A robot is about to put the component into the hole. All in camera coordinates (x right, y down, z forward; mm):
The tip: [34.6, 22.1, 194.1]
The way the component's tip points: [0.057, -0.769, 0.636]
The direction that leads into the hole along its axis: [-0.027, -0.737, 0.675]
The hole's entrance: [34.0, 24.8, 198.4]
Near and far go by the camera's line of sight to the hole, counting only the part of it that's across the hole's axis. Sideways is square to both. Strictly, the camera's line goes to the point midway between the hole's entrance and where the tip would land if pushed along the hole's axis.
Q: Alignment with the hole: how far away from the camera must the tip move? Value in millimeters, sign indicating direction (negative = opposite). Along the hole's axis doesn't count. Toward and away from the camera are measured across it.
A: 4.8

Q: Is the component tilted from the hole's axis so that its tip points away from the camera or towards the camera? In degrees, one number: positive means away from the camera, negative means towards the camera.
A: -2

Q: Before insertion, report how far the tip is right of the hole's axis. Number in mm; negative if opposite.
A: 1.7

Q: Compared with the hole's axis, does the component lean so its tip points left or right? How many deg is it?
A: right, 5 deg
